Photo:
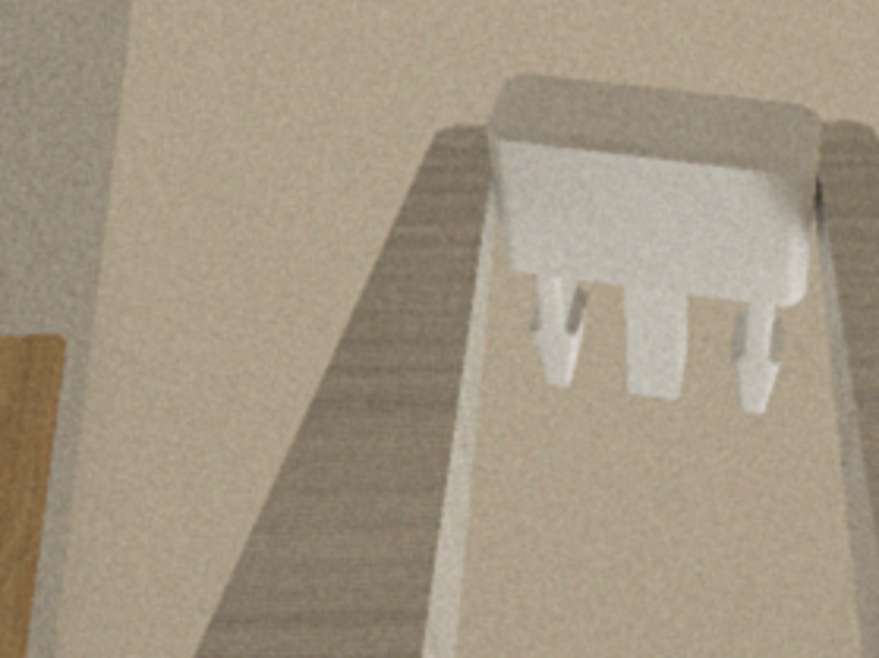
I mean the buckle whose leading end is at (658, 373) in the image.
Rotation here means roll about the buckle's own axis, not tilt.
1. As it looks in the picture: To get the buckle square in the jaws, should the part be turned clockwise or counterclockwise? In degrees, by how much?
10 degrees counterclockwise
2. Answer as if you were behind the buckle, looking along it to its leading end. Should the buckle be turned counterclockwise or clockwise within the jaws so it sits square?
Counterclockwise
